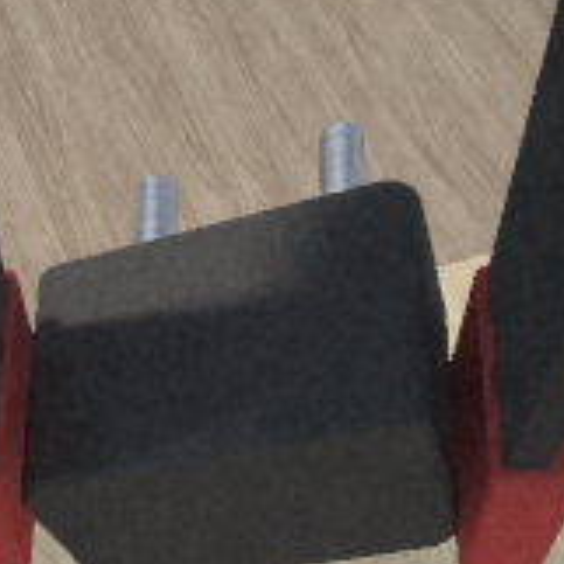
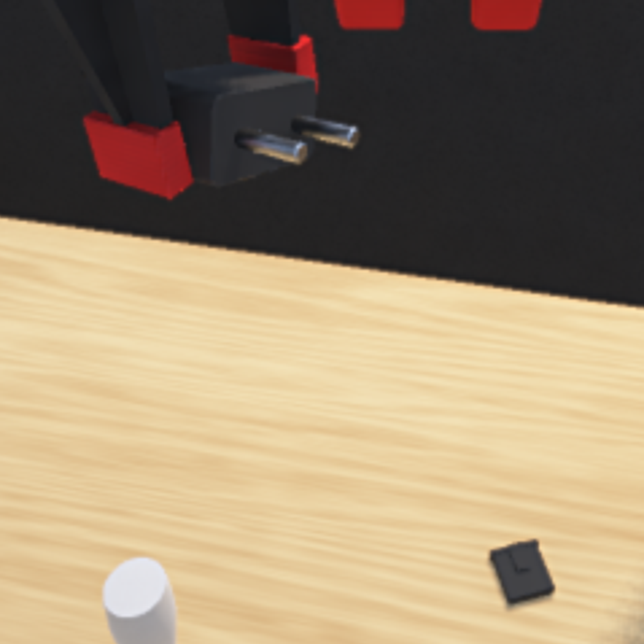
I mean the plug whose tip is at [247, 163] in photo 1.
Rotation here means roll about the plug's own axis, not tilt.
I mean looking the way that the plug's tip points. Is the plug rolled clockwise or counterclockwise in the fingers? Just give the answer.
Counterclockwise

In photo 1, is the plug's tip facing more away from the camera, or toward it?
Away
